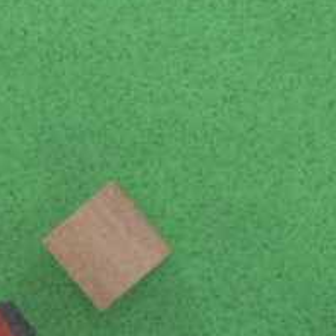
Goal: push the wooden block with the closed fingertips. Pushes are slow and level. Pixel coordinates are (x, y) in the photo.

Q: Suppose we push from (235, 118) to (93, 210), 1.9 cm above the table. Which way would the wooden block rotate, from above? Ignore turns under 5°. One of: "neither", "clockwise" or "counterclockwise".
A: counterclockwise
